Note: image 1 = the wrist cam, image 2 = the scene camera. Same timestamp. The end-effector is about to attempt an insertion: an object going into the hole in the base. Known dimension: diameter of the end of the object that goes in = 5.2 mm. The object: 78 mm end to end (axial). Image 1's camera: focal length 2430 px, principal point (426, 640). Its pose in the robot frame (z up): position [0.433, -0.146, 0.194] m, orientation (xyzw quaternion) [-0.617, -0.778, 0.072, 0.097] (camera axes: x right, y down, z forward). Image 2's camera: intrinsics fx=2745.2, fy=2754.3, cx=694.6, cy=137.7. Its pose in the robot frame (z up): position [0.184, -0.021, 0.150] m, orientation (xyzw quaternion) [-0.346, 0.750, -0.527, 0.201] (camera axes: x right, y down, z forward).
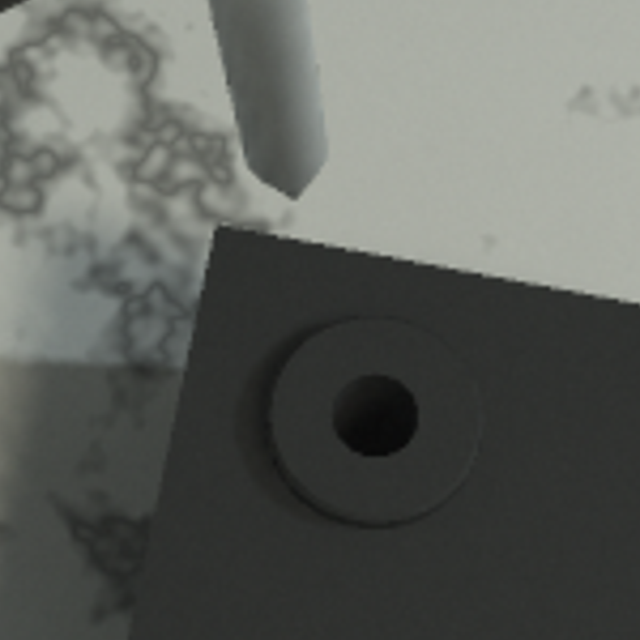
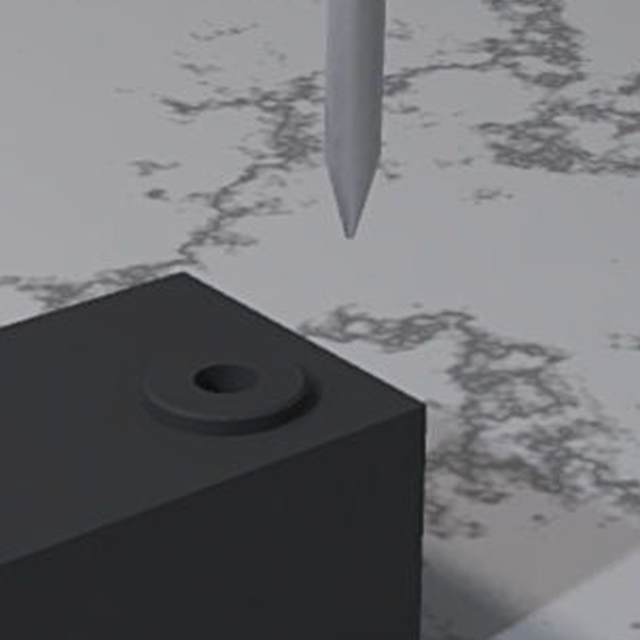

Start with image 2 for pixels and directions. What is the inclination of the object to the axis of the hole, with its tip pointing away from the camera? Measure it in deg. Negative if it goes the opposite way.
-5.2

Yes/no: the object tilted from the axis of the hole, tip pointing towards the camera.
yes

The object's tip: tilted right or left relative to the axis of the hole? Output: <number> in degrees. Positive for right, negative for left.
-0.7

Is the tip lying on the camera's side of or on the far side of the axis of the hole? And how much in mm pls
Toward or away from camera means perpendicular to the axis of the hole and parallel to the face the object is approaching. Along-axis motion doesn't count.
camera's side, 2 mm

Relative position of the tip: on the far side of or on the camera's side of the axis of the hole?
camera's side
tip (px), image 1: (294, 193)
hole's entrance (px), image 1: (375, 415)
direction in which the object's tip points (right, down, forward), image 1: [0.01, 0.18, 0.98]
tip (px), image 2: (349, 237)
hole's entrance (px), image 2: (226, 378)
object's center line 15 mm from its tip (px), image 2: (354, 78)
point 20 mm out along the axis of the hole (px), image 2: (226, 181)
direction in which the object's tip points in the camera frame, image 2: [-0.06, 0.96, 0.28]
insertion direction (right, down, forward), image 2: [-0.06, 0.93, 0.36]
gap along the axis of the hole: 15 mm
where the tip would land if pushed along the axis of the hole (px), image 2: (346, 388)
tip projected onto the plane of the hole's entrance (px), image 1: (292, 283)

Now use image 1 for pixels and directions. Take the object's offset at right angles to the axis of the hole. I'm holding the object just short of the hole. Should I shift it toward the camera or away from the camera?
I should shift it toward the camera.

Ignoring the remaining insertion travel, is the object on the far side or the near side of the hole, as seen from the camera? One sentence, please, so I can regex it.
It is on the far side.
